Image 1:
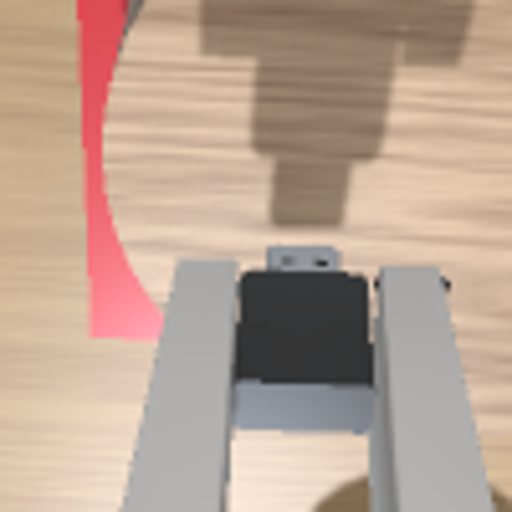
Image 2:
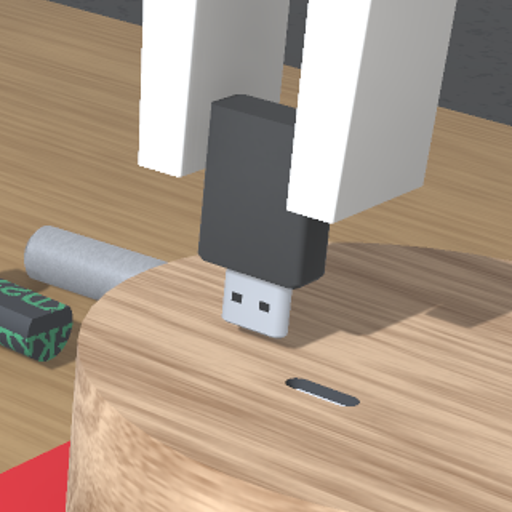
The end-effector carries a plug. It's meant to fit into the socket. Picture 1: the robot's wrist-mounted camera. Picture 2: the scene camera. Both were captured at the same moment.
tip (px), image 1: (303, 253)
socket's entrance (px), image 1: (411, 285)
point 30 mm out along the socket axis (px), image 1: (431, 476)
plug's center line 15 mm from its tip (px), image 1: (303, 341)
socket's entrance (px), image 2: (322, 392)
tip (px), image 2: (254, 327)
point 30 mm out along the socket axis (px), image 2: (353, 121)
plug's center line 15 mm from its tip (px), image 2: (267, 199)
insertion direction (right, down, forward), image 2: [-0.07, 0.94, 0.32]
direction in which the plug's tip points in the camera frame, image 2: [-0.07, 0.94, 0.32]
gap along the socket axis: 2.0 mm
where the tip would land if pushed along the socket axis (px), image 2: (252, 343)
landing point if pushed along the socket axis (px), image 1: (303, 242)
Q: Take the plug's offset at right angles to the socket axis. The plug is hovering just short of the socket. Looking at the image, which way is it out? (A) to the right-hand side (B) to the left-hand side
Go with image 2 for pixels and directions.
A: B
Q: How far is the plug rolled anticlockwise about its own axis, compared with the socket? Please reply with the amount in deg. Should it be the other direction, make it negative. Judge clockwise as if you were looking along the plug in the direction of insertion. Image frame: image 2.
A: 0
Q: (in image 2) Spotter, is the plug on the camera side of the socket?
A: No
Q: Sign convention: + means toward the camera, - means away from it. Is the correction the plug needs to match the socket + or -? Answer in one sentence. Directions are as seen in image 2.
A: The correction is +.
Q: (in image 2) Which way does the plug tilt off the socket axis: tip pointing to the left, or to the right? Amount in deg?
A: 0 degrees
